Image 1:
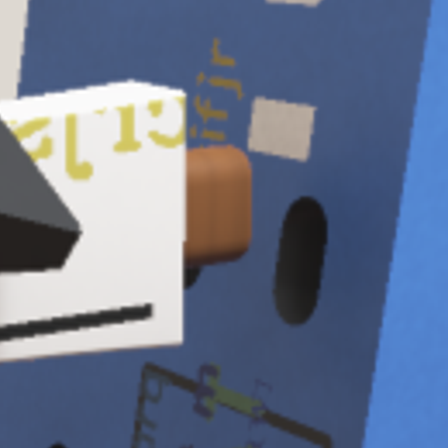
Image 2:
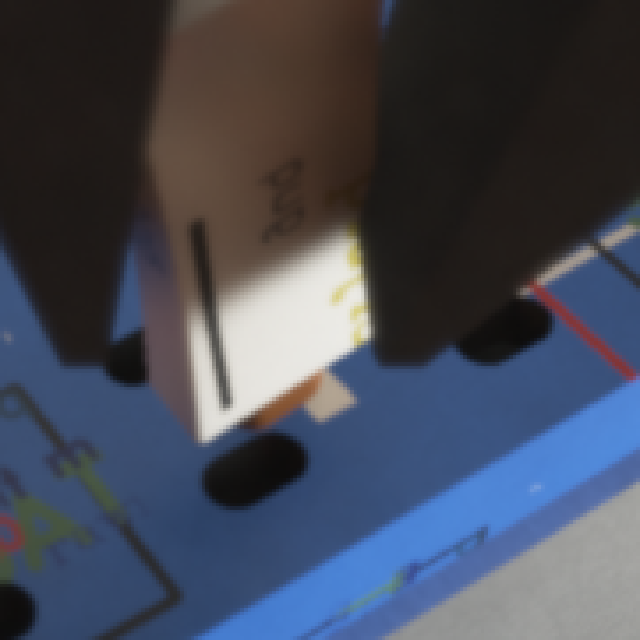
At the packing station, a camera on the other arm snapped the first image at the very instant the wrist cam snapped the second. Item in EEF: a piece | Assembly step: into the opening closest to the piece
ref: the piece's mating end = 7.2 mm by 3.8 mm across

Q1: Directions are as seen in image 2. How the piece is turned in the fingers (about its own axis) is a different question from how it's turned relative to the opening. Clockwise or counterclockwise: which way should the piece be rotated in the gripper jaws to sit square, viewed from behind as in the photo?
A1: Clockwise
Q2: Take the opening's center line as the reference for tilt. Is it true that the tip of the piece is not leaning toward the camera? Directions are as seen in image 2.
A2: Yes
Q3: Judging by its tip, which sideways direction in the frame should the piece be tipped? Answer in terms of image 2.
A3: Left
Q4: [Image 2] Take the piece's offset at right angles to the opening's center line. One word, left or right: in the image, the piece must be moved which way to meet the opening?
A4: left
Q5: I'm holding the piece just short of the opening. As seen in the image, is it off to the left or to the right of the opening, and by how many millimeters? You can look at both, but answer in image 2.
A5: To the right, 0.6 mm
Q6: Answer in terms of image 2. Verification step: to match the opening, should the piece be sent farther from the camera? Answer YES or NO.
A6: NO
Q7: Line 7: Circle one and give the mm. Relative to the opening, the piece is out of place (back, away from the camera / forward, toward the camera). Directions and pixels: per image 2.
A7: Back, away from the camera, 3.8 mm
